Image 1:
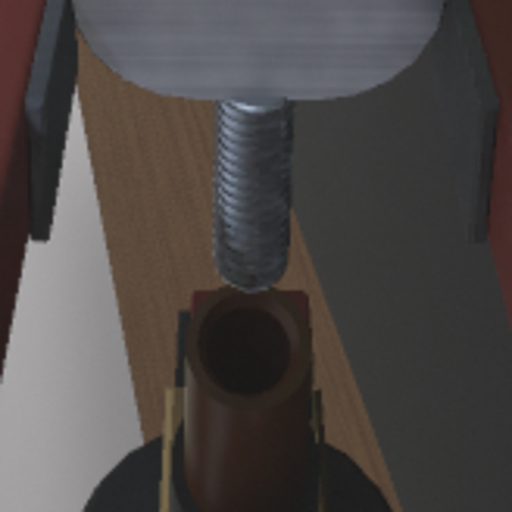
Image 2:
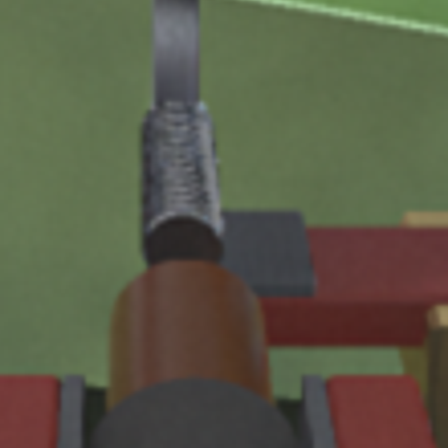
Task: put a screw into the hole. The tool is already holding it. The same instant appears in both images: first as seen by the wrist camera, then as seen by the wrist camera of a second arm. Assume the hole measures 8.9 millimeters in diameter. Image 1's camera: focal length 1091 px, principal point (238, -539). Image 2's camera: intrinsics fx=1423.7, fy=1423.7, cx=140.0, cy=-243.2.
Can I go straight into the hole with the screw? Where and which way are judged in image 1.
Yes. It's lined up and straight, so push it straight in.

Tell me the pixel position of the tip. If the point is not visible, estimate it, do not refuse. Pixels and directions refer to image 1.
(250, 256)

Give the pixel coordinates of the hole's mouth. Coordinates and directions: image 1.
(248, 342)

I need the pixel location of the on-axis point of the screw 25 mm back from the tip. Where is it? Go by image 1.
(256, 49)

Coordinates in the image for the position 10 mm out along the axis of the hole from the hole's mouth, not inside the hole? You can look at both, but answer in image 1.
(250, 266)

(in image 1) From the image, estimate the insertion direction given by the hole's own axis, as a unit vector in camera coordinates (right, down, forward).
[-0.02, 0.97, 0.24]

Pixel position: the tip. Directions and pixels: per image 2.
(182, 248)

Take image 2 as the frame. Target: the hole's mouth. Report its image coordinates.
(186, 327)

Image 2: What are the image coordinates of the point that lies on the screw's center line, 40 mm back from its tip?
(173, 51)

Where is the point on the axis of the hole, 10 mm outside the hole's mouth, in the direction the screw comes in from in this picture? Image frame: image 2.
(183, 257)

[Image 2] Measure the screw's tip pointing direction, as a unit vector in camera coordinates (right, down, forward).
[0.00, 0.26, -0.97]

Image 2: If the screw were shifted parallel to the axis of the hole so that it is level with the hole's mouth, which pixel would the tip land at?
(186, 327)

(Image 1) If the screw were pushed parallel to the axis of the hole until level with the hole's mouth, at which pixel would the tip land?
(248, 342)
